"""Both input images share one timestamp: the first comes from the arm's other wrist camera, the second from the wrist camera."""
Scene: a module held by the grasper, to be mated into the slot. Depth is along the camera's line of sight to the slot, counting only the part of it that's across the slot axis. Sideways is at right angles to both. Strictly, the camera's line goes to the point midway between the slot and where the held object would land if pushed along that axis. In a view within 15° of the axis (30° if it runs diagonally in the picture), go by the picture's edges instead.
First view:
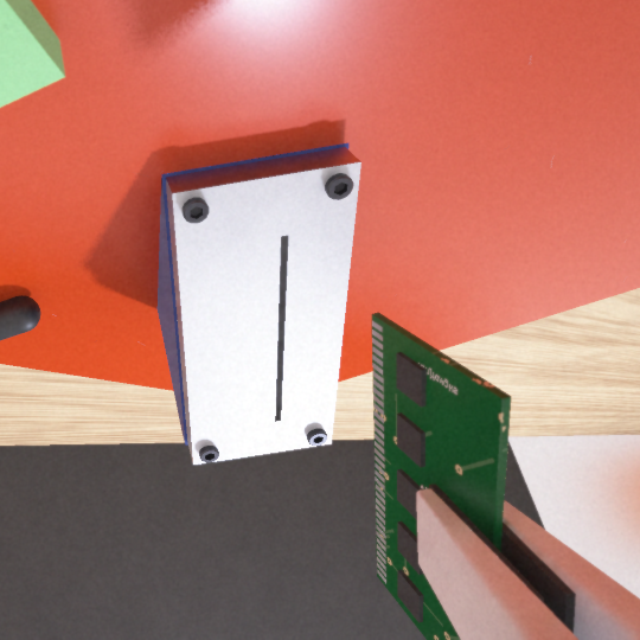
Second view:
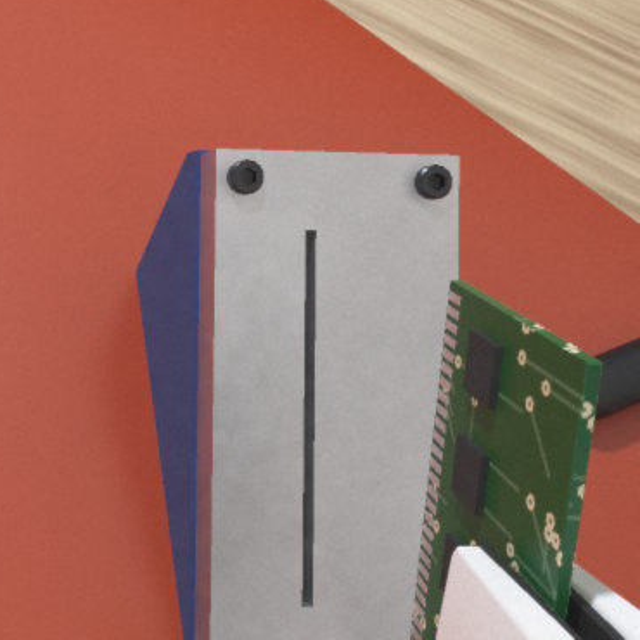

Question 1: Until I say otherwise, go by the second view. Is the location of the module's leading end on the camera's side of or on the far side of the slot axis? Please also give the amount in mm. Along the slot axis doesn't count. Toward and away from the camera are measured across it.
Camera's side, 1.6 mm
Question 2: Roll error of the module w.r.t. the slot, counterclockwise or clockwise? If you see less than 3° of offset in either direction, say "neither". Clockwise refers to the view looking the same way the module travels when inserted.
neither
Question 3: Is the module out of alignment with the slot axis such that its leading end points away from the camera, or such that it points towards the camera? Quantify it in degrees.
Away, 3°
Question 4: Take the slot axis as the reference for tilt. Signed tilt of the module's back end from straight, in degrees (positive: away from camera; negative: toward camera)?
-3°
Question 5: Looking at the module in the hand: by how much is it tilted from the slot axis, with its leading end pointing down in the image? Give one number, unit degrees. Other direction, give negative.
-15
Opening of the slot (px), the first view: [281, 338]
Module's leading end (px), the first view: [377, 455]
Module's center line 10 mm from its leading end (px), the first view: [405, 482]
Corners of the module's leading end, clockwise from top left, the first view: [370, 319], [378, 318], [382, 569], [376, 571]
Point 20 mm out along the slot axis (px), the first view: [304, 384]
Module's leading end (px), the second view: [428, 525]
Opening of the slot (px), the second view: [309, 417]
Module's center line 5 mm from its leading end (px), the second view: [442, 542]
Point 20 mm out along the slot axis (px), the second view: [356, 434]
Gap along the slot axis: 52.2 mm
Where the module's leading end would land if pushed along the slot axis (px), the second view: [284, 456]
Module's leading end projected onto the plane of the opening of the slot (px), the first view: [297, 315]
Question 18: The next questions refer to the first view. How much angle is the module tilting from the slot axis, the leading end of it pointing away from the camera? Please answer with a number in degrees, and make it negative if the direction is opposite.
10
